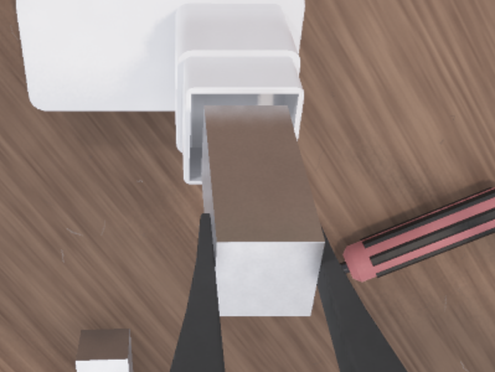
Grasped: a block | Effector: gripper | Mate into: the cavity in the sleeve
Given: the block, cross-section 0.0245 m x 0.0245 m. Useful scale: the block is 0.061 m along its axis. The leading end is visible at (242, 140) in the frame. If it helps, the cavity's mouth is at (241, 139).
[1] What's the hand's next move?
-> It's lined up and straight, so push it straight in.

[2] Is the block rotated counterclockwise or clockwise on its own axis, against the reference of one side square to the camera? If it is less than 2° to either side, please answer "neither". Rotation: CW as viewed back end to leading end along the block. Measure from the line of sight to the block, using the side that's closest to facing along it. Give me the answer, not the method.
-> clockwise
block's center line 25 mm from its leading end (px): (250, 190)
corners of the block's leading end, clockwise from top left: (204, 105), (287, 105), (278, 173), (201, 173)
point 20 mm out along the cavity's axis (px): (247, 177)
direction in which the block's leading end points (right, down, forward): [-0.01, -0.64, 0.77]
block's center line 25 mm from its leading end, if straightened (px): (250, 190)
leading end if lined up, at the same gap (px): (242, 145)
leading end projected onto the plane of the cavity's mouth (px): (241, 134)
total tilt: 0°
